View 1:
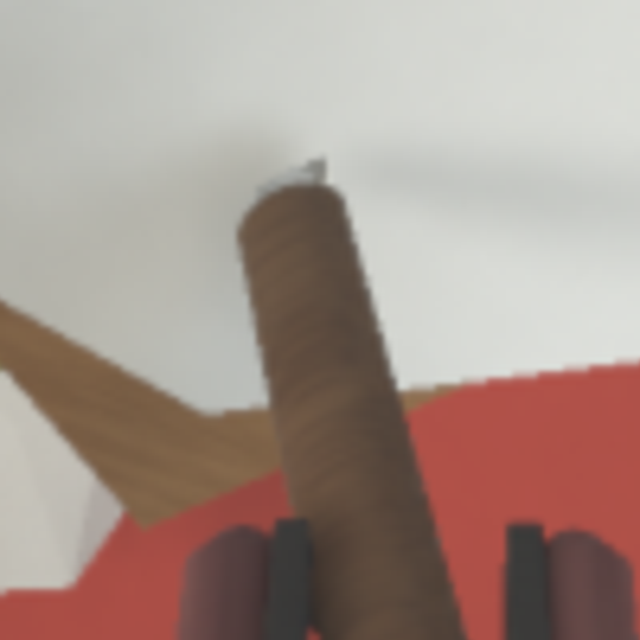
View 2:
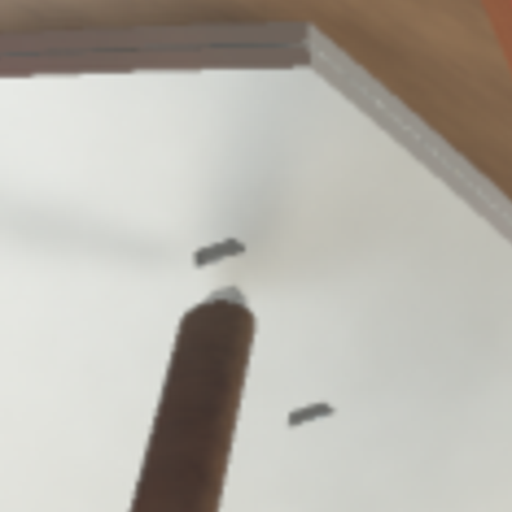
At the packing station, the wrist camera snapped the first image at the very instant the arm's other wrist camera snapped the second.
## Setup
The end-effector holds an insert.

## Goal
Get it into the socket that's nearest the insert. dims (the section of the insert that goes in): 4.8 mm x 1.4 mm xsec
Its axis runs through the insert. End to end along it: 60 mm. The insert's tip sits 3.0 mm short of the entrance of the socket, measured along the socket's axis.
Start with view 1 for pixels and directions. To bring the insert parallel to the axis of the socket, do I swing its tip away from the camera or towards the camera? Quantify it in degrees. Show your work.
If it were straight, the insert would be seen about 34° from end-on
It's seen about 33° from end-on
Its back end leans 34 - 33 = 1° towards the camera, so its tip points away from the camera
So: towards, 1°

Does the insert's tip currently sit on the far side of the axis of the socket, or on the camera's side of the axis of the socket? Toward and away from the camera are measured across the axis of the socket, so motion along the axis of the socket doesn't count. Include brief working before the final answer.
View 1: tip at [281, 180], socket at [296, 183]
View 2: tip at [225, 290], socket at [216, 252]
Let g be the gap along the axis, d the offset away from view 1's camera, and s the offset to the right in view 1
s ≈ -1.0 mm
In view 1 it looks -0.3 mm out along the axis: 0.57 g + 0.82 d + 0.01 s = -0.3
In view 2 it looks 3.6 mm out along the axis: 0.57 g - 0.82 d + 0.04 s = 3.6
Solving: g = 2.9 mm, d = -2.4 mm
So: camera's side

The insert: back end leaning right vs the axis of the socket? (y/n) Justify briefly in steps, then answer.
Tip at [281, 180]
30 mm back along its center line: [351, 473]
If it were straight, that would be at [300, 491]
The difference has a component of 51.8 px right
At about 18.37 px/mm, that's 51.8 / 18.37 = 2.8 mm
Its back end leans asin(2.8 / 30) = 5° that way, so its tip points left
So: yes
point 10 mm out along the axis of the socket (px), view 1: [303, 271]
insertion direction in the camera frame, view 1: [-0.06, -0.61, 0.79]
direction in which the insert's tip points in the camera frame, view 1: [-0.15, -0.58, 0.80]
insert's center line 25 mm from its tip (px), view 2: [182, 477]
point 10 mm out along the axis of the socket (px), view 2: [211, 315]
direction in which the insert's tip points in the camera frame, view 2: [0.21, -0.68, 0.70]
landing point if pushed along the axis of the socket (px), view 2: [226, 272]
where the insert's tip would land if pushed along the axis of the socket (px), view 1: [279, 155]
